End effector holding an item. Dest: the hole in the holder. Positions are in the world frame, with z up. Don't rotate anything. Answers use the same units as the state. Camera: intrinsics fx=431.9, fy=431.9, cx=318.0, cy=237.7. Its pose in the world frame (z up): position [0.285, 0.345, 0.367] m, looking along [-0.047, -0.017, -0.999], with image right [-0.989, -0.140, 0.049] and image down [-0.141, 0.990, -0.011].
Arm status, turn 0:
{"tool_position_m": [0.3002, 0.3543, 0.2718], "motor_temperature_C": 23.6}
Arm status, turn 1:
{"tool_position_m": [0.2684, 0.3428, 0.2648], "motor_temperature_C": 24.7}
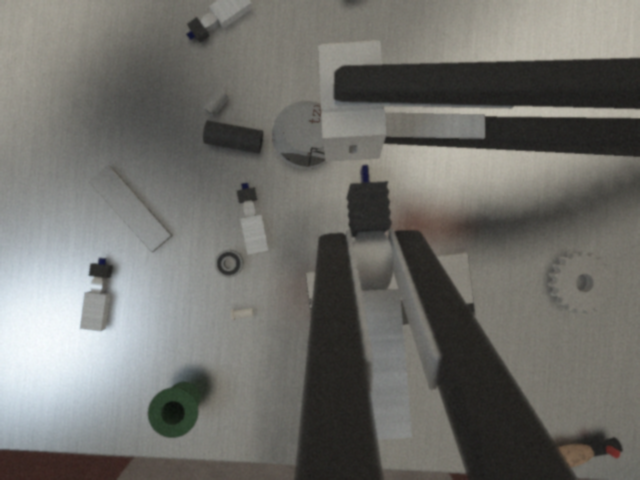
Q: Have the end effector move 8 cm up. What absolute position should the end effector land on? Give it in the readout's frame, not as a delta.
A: [0.2684, 0.3428, 0.3448]
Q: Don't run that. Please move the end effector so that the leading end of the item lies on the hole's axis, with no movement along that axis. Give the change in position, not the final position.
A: [0.0007, 0.0012, -0.0101]
